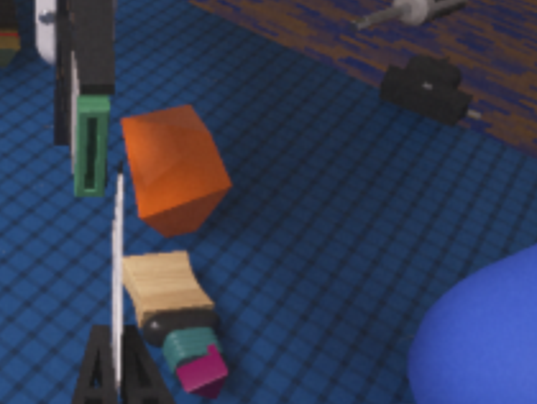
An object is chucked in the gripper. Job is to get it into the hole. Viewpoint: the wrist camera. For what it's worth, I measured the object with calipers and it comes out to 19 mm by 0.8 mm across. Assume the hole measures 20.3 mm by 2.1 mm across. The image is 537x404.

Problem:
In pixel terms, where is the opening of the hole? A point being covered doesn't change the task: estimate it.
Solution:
(92, 155)
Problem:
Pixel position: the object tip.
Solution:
(118, 190)
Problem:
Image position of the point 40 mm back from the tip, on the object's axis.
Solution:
(115, 367)
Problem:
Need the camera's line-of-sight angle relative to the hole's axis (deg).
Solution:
40°
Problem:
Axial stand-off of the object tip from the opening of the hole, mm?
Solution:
11 mm
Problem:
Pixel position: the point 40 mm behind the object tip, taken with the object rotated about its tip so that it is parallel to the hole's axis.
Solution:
(138, 350)
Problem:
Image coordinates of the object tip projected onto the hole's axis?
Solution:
(95, 190)
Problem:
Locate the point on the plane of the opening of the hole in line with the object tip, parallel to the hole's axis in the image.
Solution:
(113, 156)
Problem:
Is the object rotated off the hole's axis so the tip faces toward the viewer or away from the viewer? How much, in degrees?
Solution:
toward, 7°
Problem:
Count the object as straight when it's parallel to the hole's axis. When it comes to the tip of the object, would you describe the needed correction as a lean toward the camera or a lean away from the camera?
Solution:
Away
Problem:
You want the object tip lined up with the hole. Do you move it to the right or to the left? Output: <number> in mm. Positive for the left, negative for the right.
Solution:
+5
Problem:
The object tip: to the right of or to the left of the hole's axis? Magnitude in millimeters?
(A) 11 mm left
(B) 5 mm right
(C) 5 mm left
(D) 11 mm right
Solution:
B
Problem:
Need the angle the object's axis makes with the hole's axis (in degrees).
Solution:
10°
